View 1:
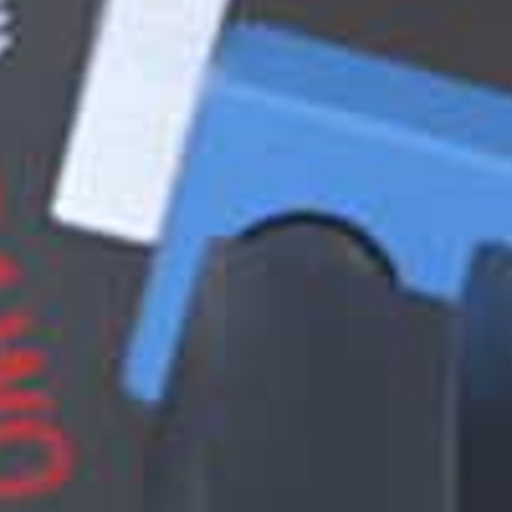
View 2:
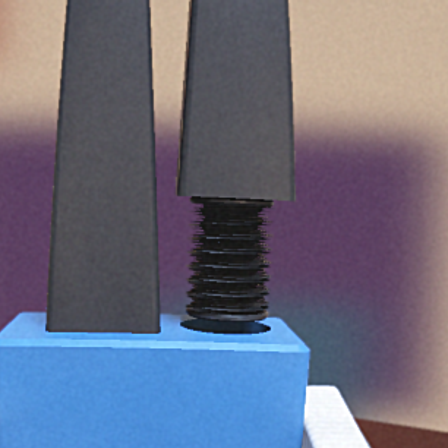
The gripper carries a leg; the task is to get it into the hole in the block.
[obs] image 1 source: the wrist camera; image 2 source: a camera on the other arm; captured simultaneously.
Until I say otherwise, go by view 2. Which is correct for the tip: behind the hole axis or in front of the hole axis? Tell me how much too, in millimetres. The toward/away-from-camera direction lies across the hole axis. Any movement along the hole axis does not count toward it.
0.0 mm
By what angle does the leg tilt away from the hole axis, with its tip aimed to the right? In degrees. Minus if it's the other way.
-0.1
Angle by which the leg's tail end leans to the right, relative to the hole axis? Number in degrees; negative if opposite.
0.1
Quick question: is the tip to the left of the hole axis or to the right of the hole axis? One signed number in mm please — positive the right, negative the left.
0.2
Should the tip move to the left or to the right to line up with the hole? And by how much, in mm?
left, 0.2 mm
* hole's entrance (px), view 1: [304, 306]
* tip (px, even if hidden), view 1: [301, 311]
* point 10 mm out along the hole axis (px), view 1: [304, 339]
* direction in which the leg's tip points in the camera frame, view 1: [-0.01, -0.47, 0.88]
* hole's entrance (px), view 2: [225, 325]
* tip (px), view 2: [227, 315]
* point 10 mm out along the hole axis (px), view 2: [227, 272]
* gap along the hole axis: 1.9 mm
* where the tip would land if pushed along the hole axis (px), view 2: [226, 325]
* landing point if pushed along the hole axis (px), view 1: [301, 305]
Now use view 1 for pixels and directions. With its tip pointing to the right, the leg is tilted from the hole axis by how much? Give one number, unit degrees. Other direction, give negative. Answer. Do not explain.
0.2
